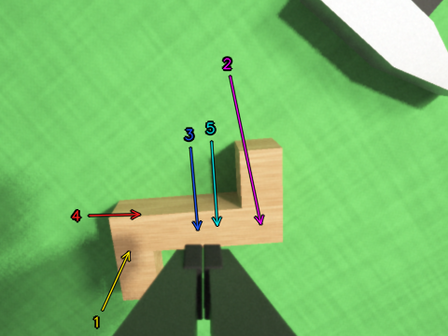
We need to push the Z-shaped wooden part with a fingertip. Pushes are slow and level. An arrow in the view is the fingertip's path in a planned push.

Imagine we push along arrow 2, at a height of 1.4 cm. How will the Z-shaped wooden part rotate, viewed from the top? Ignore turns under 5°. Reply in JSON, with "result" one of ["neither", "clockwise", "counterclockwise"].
{"result": "clockwise"}
